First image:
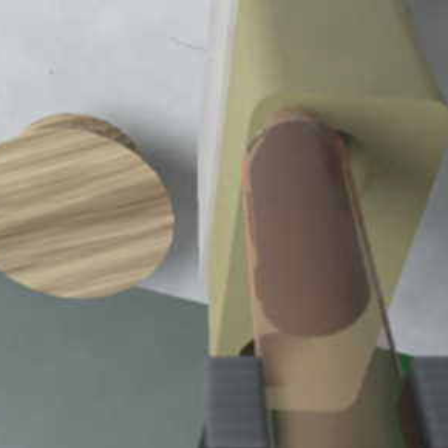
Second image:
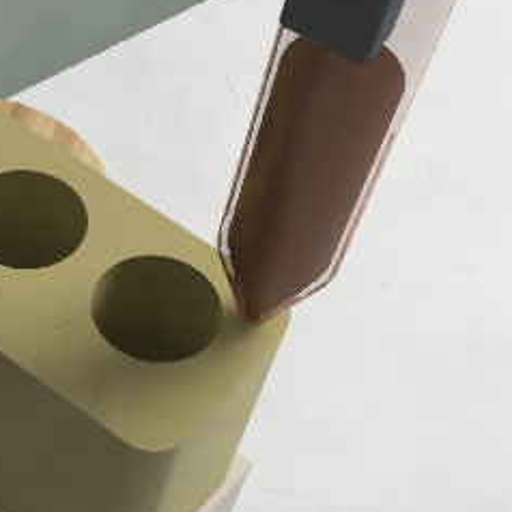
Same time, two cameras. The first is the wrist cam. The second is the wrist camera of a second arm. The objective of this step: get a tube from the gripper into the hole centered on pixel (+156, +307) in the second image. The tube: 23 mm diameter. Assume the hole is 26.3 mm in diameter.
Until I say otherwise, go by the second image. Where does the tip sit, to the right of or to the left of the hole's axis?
Right
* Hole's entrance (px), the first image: (321, 177)
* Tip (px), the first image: (286, 117)
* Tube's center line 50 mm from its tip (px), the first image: (308, 254)
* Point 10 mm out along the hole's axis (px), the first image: (326, 200)
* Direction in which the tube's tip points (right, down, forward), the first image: [0.00, -0.74, 0.67]
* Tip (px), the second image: (254, 314)
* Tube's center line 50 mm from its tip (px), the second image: (320, 132)
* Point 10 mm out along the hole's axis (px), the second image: (164, 276)
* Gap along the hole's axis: 0.1 mm
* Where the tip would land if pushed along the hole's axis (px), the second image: (254, 314)
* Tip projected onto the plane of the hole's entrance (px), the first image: (286, 117)

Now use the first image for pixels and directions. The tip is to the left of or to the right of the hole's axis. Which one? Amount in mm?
Left, 5.8 mm

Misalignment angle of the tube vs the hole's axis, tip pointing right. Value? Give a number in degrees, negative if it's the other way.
0
